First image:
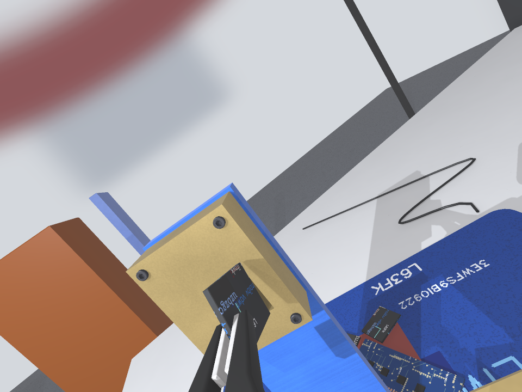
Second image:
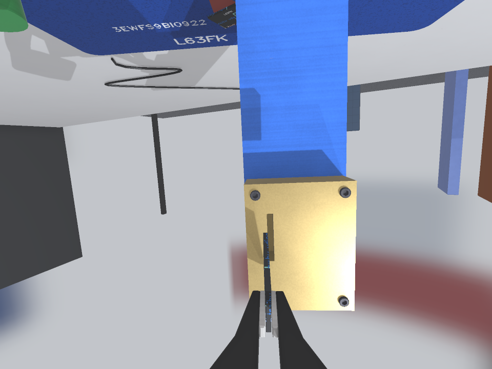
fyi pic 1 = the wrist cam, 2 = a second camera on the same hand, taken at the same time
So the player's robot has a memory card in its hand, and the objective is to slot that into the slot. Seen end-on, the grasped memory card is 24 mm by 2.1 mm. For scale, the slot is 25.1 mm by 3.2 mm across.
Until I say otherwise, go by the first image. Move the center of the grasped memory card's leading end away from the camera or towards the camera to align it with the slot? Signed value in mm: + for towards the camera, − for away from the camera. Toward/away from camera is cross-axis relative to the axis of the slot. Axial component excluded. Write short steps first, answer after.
The first image: leading end at (253, 288), slot at (255, 290)
The second image: leading end at (265, 252), slot at (270, 237)
Let g be the gap along the axis, d the offset away from the first image's camera, and s the offset to the right in the first image
s ≈ -1.0 mm
In the first image it looks -0.6 mm out along the axis: 0.58 g + 0.82 d + 0.01 s = -0.6
In the second image it looks 6.7 mm out along the axis: 0.35 g - 0.7 d - 0.62 s = 6.7
Solving: g = 6.6 mm, d = -5.4 mm
Answer: -5.4
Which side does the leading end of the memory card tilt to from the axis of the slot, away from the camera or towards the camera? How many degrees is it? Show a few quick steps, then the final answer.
Leading end at (253, 288)
30 mm back along its center line: (227, 322)
If it were straight, that would be at (247, 347)
The difference has a component of 18.9 px towards the camera
At about 2.68 px/mm, that's 18.9 / 2.68 = 7.1 mm
Its tail end leans asin(7.1 / 30) = 14° that way, so its leading end points away from the camera
Answer: Away, 14°
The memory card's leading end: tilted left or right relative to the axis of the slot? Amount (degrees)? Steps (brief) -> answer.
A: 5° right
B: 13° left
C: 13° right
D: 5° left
Leading end at (253, 288)
30 mm back along its center line: (227, 322)
If it were straight, that would be at (247, 347)
The difference has a component of 22.3 px left
At about 3.27 px/mm, that's 22.3 / 3.27 = 6.8 mm
Its tail end leans asin(6.8 / 30) = 13° that way, so its leading end points right
Answer: C
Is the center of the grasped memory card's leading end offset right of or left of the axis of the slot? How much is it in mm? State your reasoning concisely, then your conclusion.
Leading end at (253, 288), slot at (255, 290)
Gap along the axis ≈ 6.5 mm
Pushed straight in, it lands at (254, 279)
Its miss has a component of 2.2 px left
Scale that way ≈ 2.26 px/mm
Offset = 2.2 / 2.26 = 1.0 mm
Answer: Left, 1.0 mm
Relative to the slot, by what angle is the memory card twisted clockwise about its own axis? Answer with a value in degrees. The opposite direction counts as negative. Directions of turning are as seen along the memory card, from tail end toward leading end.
1
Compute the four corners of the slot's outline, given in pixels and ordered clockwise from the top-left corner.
(235, 271), (241, 267), (274, 308), (268, 311)
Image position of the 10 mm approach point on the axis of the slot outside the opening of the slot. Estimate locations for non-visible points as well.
(254, 305)
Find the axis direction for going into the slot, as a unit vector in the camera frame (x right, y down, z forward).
[0.03, -0.27, 0.96]
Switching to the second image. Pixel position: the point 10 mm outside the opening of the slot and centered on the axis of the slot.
(271, 245)
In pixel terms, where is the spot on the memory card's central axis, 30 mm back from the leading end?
(268, 307)
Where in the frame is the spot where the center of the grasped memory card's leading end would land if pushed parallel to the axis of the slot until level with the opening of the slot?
(265, 246)
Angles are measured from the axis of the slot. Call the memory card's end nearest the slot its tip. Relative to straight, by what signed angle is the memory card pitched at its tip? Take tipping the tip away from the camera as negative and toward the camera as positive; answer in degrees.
+19°
